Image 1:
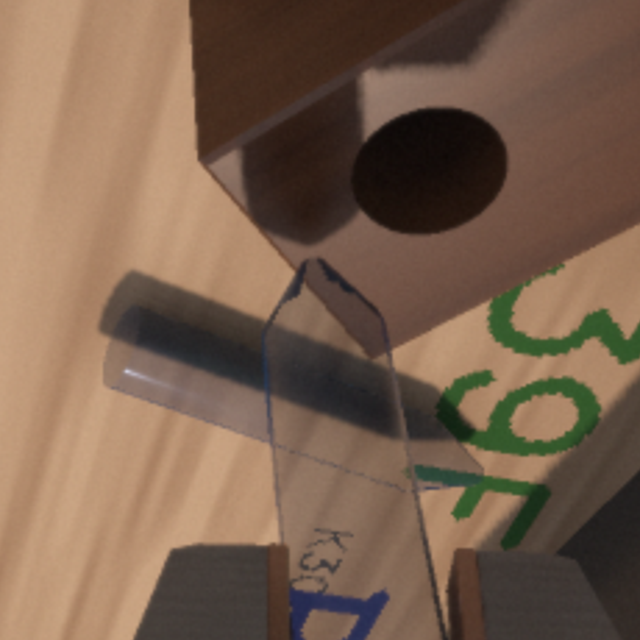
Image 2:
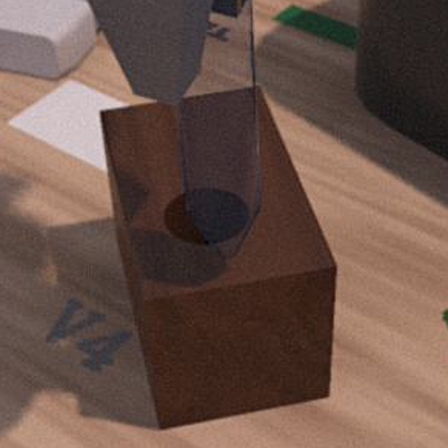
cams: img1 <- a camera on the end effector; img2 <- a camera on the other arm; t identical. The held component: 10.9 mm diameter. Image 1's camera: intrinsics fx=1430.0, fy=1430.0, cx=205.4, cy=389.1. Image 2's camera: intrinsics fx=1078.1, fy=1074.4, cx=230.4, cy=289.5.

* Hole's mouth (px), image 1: (429, 173)
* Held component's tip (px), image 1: (313, 269)
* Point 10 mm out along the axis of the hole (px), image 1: (446, 243)
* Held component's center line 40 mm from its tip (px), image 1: (364, 617)
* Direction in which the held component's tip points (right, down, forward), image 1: [-0.03, -0.68, 0.73]
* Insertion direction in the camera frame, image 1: [-0.04, -0.70, 0.71]
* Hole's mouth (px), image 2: (206, 215)
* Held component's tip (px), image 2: (227, 253)
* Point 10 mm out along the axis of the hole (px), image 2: (203, 167)
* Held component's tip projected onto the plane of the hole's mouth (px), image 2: (228, 268)
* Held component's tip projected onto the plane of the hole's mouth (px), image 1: (310, 247)
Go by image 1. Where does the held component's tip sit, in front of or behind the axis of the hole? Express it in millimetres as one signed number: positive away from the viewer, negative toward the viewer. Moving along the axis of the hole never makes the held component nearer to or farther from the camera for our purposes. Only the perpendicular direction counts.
5.6
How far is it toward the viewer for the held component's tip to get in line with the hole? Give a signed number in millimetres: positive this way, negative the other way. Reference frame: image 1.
5.6
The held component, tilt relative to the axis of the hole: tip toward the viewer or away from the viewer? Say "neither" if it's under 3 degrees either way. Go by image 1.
neither
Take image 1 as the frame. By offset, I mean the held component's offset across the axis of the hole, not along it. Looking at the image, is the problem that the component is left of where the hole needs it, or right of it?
It's left of it.
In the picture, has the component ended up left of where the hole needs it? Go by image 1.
Yes
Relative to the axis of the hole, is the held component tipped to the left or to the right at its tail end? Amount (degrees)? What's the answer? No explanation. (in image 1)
0 degrees
